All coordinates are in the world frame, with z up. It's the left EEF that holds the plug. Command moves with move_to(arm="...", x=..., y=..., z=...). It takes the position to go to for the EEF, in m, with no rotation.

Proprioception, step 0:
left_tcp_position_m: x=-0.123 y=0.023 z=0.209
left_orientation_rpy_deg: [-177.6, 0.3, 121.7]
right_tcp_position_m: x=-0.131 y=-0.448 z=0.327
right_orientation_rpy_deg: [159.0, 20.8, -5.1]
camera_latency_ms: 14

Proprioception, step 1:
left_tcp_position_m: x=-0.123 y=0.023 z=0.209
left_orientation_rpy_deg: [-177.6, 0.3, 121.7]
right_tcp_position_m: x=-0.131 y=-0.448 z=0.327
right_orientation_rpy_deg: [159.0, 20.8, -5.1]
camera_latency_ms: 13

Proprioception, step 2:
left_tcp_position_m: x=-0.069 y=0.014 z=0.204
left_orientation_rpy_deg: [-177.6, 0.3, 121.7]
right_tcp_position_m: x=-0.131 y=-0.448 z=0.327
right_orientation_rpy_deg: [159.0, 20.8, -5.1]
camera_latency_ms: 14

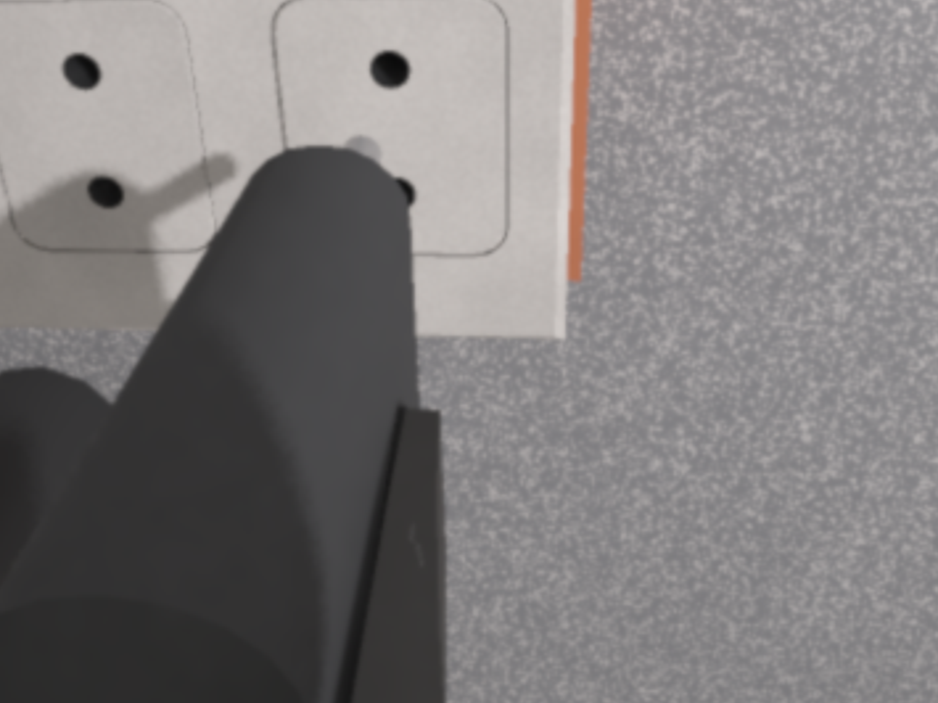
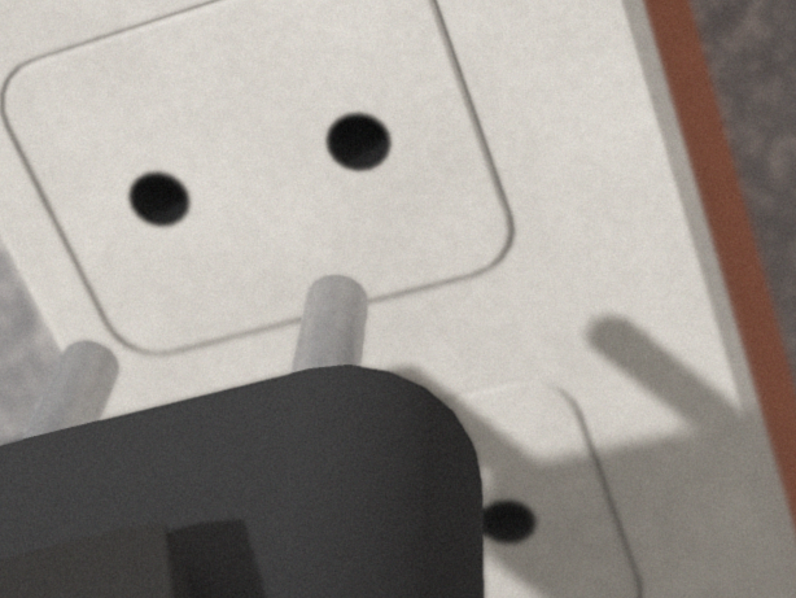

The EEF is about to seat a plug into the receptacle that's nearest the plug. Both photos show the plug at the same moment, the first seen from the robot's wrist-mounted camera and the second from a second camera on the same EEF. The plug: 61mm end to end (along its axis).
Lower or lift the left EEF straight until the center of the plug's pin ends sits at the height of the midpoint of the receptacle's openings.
move_to(arm="left", x=-0.069, y=0.014, z=0.179)

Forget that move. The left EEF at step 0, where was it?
x=-0.123 y=0.023 z=0.209

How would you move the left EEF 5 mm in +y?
move_to(arm="left", x=-0.069, y=0.019, z=0.204)
